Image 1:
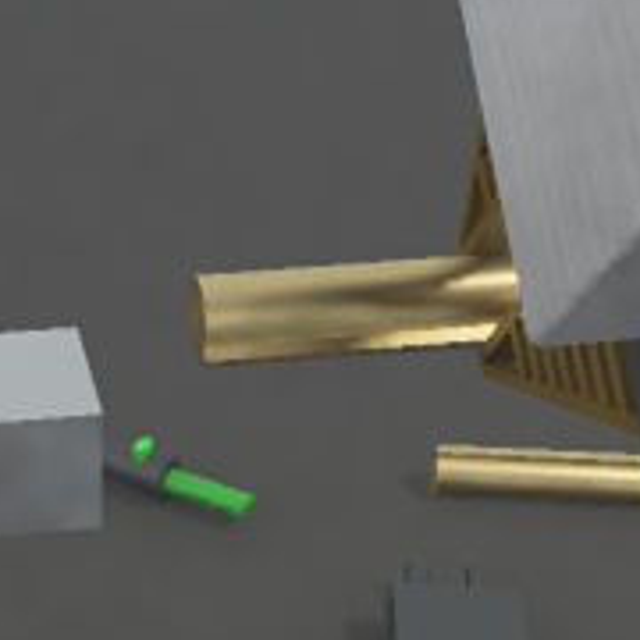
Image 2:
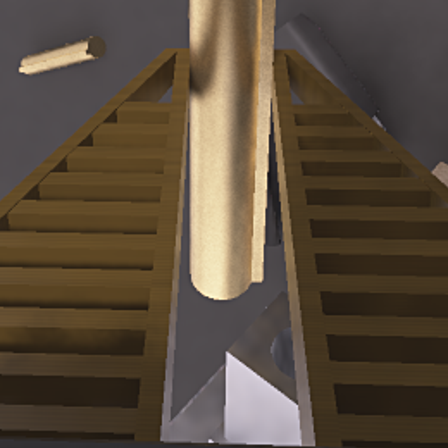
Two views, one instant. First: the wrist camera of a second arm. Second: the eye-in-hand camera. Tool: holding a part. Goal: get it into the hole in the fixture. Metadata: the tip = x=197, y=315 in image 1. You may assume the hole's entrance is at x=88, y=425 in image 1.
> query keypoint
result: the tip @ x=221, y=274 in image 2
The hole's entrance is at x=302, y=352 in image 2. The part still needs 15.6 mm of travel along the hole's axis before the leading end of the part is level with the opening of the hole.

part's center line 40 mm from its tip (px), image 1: x=506, y=291
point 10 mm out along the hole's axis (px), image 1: x=169, y=419
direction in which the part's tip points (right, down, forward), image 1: [-0.99, 0.08, -0.10]
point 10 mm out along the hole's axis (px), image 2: x=305, y=310
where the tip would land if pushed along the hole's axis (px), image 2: x=220, y=340
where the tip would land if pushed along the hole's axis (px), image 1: x=74, y=325

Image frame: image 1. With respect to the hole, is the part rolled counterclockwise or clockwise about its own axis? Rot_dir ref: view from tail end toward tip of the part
counterclockwise

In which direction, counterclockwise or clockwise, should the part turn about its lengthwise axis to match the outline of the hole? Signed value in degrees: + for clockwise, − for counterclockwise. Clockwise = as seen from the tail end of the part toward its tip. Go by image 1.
39

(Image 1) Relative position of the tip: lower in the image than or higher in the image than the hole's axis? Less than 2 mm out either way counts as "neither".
higher

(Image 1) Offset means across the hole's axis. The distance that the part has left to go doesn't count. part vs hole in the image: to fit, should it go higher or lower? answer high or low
low

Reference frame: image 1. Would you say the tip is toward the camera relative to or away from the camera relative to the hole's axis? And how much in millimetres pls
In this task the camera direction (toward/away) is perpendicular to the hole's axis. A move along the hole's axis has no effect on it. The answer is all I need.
away, 5.9 mm

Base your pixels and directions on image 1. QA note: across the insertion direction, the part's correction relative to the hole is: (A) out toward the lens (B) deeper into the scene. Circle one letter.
A

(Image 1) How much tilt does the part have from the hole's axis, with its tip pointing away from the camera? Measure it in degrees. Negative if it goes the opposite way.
0

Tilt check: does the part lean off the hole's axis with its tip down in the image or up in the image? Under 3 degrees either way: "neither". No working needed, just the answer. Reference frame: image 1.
neither
